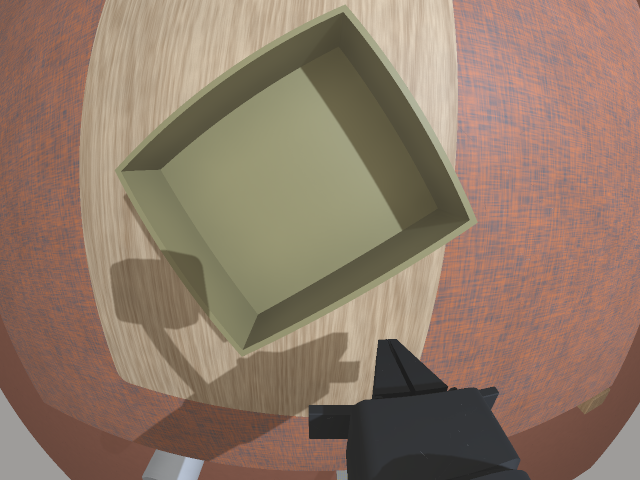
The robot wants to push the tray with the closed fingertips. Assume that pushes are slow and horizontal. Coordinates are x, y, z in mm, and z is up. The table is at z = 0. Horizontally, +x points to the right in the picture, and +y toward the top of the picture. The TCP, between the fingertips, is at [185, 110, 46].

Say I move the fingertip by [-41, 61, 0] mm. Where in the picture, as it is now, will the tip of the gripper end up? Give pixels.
[320, 255]

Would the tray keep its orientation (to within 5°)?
Yes
